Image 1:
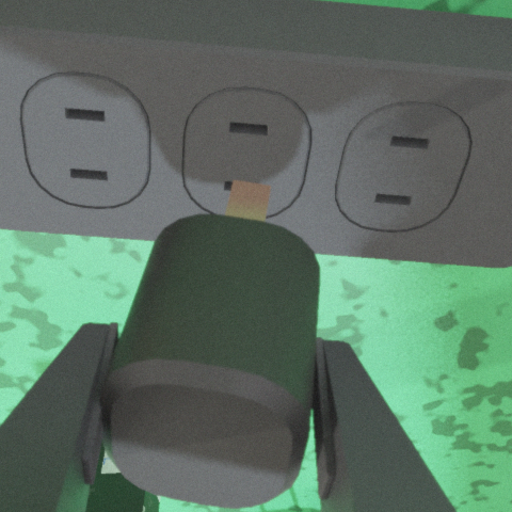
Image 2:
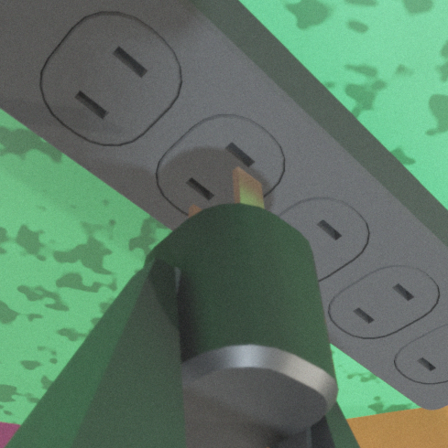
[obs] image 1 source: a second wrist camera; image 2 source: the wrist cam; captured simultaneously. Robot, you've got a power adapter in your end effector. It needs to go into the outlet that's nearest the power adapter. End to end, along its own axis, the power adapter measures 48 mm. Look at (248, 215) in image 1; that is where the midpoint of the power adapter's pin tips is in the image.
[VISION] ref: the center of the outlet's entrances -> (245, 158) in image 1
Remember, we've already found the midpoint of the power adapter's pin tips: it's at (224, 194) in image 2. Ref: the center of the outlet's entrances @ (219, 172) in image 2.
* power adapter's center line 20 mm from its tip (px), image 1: (231, 294)
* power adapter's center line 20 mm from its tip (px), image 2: (228, 270)
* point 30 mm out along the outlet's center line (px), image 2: (209, 267)
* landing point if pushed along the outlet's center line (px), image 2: (227, 160)
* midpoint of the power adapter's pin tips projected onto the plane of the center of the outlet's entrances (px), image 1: (248, 174)

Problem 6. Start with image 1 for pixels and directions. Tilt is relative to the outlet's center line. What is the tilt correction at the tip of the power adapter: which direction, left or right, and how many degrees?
Left, 7°

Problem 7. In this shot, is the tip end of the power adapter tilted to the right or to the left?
It's tilted to the right.

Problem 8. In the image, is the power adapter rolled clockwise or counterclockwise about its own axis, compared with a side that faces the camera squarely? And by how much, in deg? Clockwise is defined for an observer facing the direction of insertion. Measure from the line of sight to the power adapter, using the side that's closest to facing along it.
4° counterclockwise

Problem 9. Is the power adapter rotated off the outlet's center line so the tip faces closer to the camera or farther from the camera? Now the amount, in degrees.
1° farther

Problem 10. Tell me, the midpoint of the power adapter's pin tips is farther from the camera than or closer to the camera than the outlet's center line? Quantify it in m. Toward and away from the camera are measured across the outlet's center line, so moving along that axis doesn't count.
0.0034 m farther

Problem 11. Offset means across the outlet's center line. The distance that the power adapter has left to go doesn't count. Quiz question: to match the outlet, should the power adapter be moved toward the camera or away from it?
Toward it

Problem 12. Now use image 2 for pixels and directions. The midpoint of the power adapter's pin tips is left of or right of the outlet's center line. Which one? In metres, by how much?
0.0014 m right

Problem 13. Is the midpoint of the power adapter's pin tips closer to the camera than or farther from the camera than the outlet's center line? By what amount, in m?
0.0032 m closer
